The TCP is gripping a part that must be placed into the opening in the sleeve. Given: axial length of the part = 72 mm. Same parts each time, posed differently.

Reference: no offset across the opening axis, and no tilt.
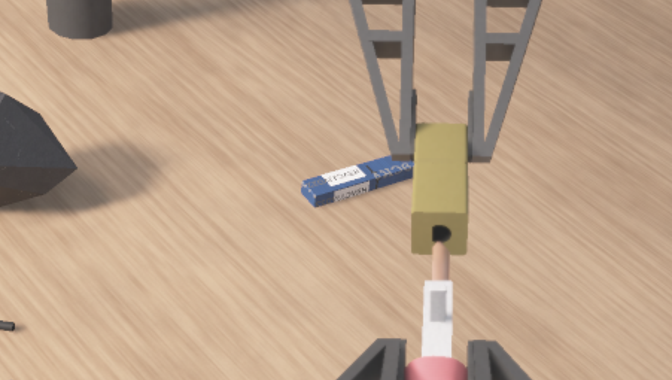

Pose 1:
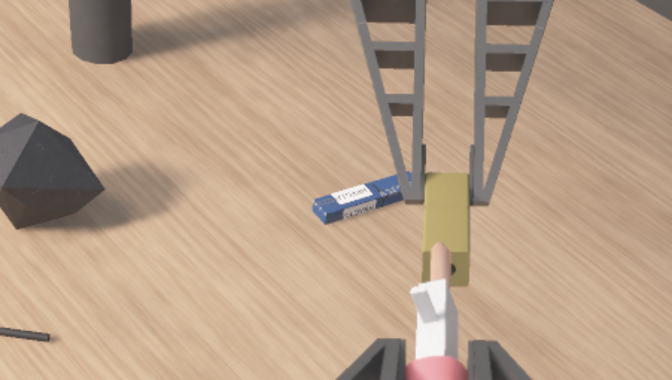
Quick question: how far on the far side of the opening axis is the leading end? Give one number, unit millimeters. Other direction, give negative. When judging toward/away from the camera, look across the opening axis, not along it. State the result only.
-31.9
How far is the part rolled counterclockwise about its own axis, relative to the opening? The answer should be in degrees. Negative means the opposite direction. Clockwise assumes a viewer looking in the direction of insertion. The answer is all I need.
+17
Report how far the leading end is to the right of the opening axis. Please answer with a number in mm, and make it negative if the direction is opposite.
-1.4
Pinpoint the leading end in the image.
[439, 245]
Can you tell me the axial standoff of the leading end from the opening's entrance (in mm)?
27.3

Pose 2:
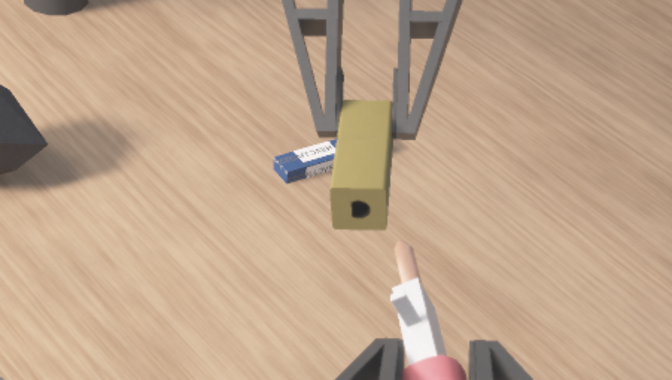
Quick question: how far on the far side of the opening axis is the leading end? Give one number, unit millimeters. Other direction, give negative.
-1.1
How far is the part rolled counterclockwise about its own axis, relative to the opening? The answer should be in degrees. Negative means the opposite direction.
+21
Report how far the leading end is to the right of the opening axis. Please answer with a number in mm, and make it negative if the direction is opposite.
+9.1
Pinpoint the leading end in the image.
[401, 243]
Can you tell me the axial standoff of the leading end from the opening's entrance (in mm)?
10.3

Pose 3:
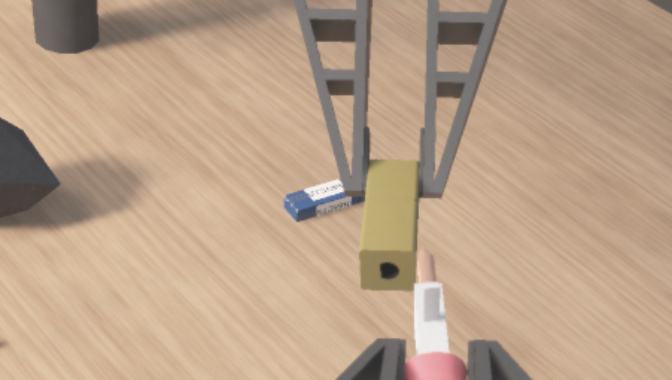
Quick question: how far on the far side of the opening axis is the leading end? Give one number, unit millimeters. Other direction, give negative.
-7.6
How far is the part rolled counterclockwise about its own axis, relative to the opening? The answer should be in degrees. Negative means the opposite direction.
0
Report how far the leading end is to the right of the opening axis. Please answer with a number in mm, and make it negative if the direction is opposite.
+7.0
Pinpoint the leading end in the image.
[423, 252]
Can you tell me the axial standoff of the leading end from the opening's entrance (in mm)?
2.1

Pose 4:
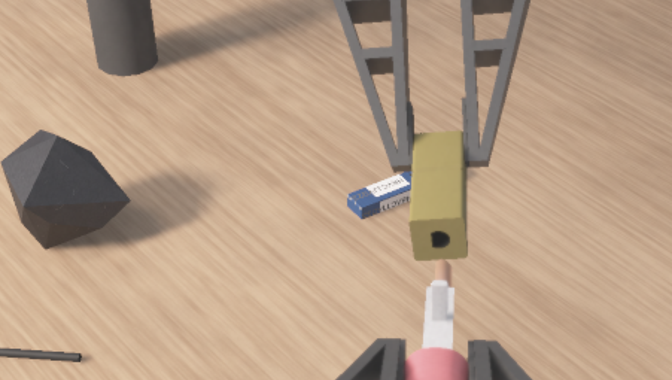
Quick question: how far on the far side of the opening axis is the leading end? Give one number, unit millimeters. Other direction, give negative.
-1.3
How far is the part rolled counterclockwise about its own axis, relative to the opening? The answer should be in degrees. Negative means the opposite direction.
-6
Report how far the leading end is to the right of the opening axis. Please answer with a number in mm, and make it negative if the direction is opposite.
+0.8
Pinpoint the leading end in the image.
[442, 262]
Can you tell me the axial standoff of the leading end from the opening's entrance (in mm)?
8.3

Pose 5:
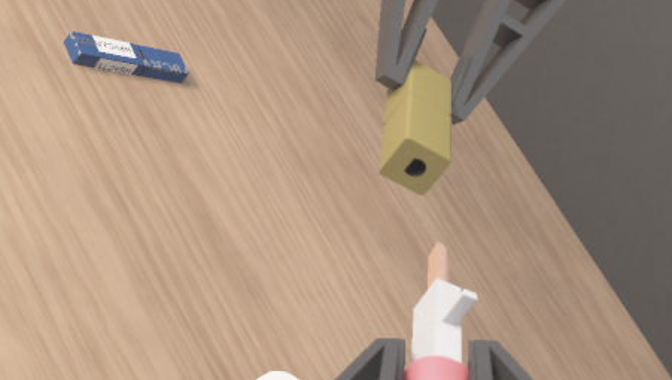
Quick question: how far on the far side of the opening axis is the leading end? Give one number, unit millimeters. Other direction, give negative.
+4.0
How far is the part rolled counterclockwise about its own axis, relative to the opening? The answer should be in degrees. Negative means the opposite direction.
+5
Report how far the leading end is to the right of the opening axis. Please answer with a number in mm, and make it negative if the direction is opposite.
+5.4
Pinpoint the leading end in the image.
[438, 245]
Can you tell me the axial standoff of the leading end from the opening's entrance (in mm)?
19.8

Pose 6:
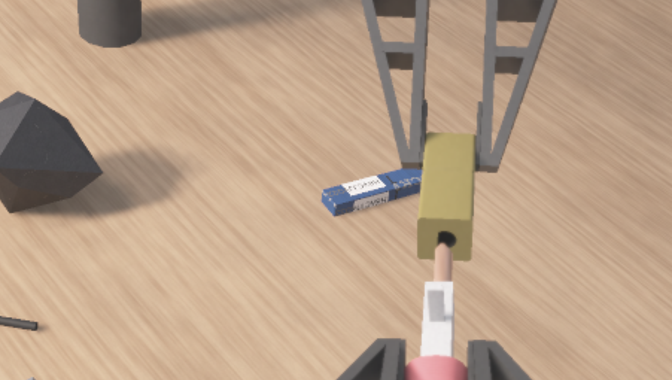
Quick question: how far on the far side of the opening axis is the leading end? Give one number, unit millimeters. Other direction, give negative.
-4.5
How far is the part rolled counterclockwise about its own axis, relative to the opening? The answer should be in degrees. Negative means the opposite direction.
+4
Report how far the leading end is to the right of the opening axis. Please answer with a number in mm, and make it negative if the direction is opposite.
-0.4
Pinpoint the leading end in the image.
[442, 246]
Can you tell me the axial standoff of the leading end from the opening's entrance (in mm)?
7.4

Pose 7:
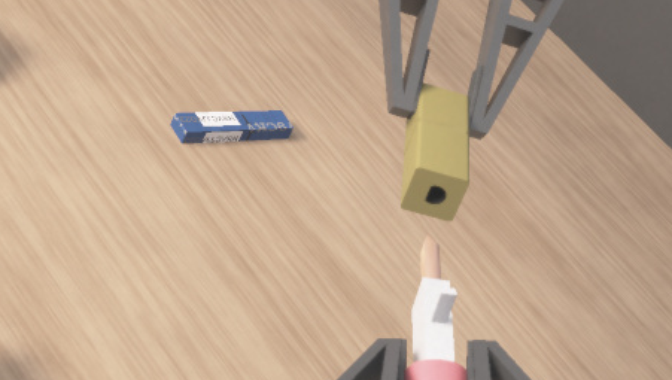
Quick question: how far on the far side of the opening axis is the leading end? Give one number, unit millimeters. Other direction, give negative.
+3.2
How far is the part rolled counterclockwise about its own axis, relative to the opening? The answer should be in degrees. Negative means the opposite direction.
+5
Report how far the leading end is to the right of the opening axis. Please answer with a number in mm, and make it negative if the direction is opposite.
-1.0
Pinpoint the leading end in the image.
[428, 238]
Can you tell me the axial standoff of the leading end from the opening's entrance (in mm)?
9.8
